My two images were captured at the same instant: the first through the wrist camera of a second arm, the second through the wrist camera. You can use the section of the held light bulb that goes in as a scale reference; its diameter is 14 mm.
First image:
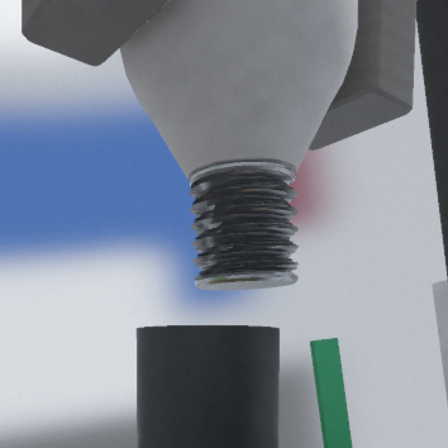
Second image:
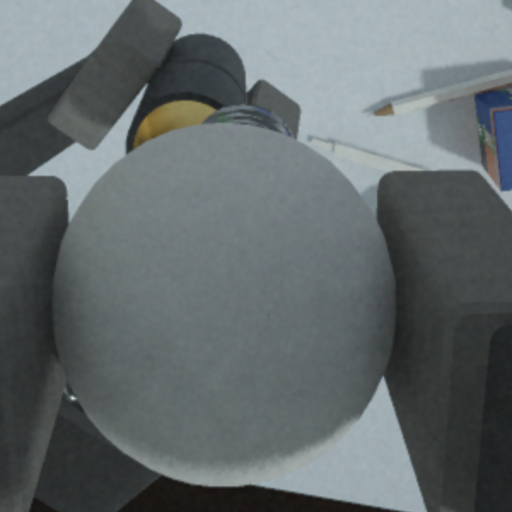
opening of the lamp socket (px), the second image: [186, 150]
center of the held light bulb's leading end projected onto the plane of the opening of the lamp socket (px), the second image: [243, 135]
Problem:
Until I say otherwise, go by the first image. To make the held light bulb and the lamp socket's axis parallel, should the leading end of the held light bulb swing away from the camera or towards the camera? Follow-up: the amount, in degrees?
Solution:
2.2 deg towards
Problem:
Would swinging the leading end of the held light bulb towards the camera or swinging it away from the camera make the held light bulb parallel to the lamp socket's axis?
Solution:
towards
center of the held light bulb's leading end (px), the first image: [246, 285]
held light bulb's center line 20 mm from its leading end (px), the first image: [239, 127]
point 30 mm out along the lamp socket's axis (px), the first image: [207, 69]
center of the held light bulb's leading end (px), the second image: [244, 152]
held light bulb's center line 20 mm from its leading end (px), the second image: [232, 228]
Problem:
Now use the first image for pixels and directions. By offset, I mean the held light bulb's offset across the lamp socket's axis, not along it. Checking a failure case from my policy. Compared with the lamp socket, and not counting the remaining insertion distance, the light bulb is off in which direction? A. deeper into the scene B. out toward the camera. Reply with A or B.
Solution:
A
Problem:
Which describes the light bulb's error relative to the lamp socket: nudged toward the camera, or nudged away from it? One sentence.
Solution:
It's nudged away from the camera.
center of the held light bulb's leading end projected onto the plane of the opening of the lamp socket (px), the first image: [246, 331]
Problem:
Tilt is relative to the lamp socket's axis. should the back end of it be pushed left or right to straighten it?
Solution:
right
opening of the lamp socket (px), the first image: [207, 328]
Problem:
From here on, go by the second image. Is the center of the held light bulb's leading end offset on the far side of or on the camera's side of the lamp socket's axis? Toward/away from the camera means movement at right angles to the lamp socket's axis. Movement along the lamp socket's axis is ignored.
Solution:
camera's side
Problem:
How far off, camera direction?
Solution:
3.0 mm too close to the camera.
